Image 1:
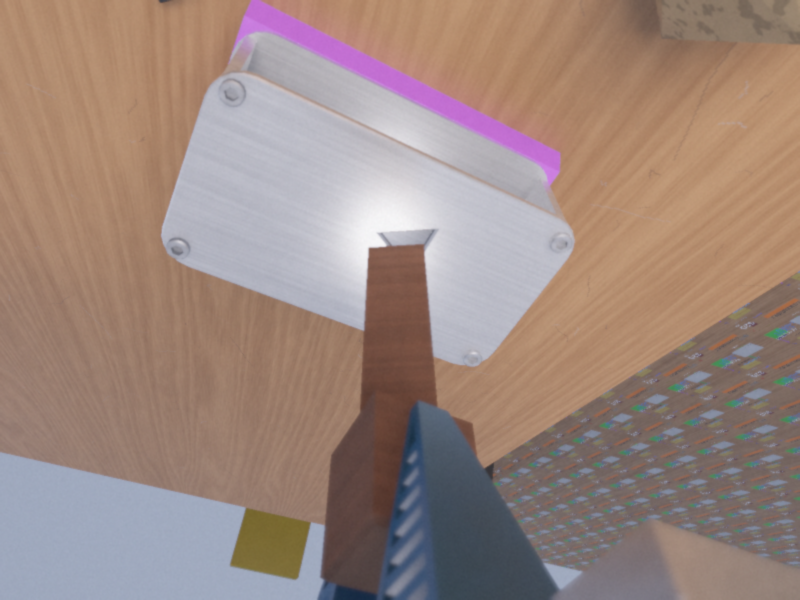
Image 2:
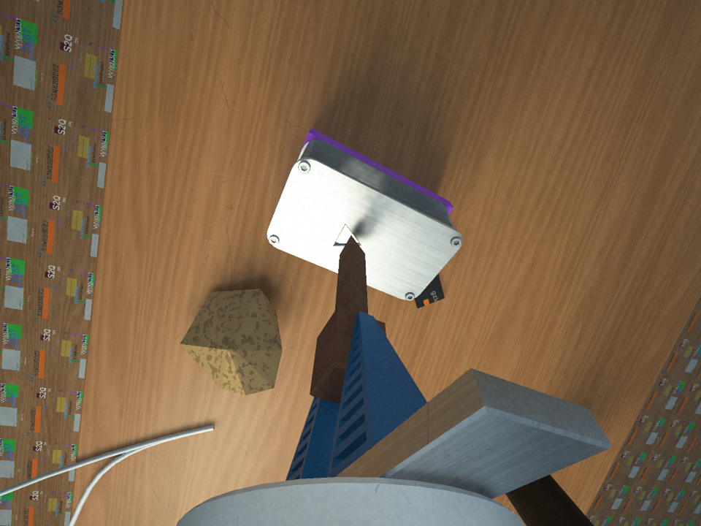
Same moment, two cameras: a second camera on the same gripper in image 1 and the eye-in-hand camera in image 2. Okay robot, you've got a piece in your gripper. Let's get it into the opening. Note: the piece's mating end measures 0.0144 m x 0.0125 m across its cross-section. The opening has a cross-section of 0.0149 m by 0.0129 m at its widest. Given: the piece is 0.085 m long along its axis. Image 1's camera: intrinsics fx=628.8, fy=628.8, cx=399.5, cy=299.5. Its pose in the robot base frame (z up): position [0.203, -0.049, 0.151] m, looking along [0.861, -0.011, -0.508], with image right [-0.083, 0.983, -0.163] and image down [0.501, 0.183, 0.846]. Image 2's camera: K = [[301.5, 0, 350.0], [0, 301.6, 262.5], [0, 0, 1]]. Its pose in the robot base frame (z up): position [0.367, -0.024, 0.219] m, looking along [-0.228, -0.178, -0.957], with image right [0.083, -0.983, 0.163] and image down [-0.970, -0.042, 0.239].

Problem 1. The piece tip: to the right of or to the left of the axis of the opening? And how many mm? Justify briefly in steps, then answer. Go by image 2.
Tip at [351, 247], opening at [346, 238]
Gap along the axis ≈ 7.8 mm
Pushed straight in, it lands at [352, 240]
Its miss has a component of 5.9 px to the right
Scale that way ≈ 1.76 px/mm
Offset = 5.9 / 1.76 = 3.4 mm
=> Right, 3.4 mm

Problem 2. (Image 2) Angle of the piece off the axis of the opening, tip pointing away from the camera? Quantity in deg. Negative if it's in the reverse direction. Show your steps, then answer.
If it were straight, the piece would be seen about 33° from end-on
It's seen about 32° from end-on
Its back end leans 33 - 32 = 1° nearer to the camera, so its tip points further from the camera
=> +1

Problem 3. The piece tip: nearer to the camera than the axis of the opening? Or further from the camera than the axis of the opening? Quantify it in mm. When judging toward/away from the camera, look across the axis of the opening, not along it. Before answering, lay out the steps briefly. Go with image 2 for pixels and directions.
Image 2: tip at [351, 247], opening at [346, 238]
Image 1: tip at [396, 258], opening at [408, 245]
Let g be the gap along the axis, d the offset away from image 2's camera, and s the offset to the right in image 2
s ≈ 3.3 mm
In image 2 it looks 4.7 mm out along the axis: 0.52 g + 0.85 d - 0.02 s = 4.7
In image 1 it looks 3.1 mm out along the axis: 0.54 g - 0.84 d - 0.09 s = 3.1
Solving: g = 7.7 mm, d = 0.9 mm
=> Further, 0.9 mm
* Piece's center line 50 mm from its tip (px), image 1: [399, 401]
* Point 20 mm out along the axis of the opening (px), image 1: [411, 289]
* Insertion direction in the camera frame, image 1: [-0.02, -0.60, 0.80]
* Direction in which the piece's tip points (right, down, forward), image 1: [-0.01, -0.61, 0.79]
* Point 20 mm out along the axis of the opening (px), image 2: [345, 259]
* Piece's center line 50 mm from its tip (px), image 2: [350, 312]
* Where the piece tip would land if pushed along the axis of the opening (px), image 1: [396, 242]

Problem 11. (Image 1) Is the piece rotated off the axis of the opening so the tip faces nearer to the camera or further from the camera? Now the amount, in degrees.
Nearer, 1°
